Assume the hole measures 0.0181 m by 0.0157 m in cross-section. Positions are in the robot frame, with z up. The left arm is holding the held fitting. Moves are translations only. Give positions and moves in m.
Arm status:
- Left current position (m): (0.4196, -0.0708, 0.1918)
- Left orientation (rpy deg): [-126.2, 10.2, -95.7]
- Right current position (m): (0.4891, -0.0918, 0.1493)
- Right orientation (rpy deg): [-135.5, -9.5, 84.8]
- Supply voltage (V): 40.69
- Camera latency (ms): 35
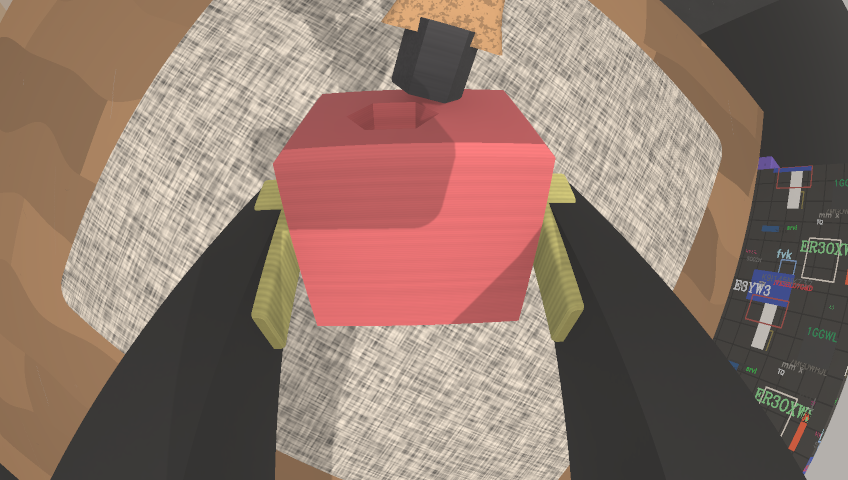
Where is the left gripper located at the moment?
(0.4196, -0.0708, 0.1918)

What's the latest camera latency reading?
35 ms
